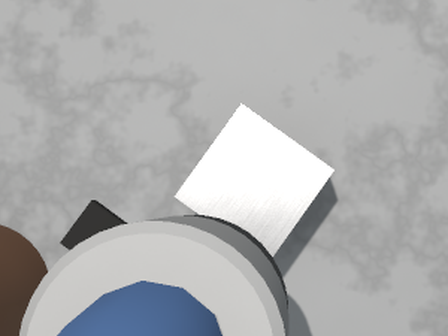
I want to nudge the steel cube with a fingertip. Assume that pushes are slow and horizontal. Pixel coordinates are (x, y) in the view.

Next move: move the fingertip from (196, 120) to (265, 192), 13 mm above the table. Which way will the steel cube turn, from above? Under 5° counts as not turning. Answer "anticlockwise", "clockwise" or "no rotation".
no rotation
